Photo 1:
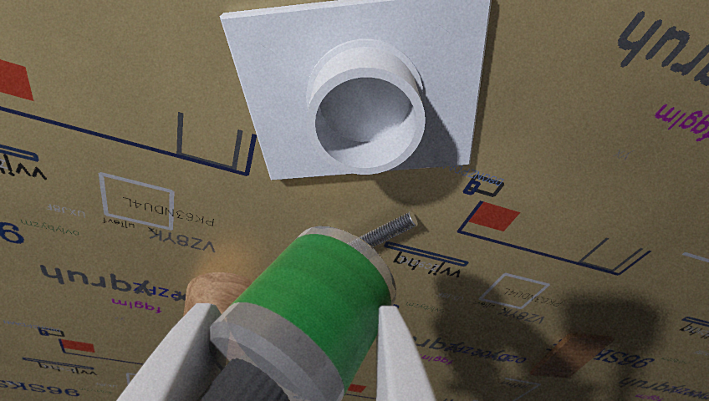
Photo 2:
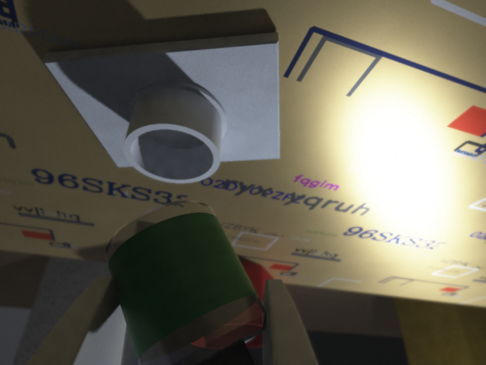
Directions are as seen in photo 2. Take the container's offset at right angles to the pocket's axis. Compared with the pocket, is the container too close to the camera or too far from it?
Too close
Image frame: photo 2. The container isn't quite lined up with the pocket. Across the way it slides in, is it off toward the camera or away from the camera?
toward
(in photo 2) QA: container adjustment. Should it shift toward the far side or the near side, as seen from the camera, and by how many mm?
Far side, 21 mm
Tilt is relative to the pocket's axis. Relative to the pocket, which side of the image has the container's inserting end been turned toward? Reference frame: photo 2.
Left
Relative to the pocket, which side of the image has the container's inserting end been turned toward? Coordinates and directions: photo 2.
Left
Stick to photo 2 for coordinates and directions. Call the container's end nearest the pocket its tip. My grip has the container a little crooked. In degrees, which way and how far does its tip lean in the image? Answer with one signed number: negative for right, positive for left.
28°
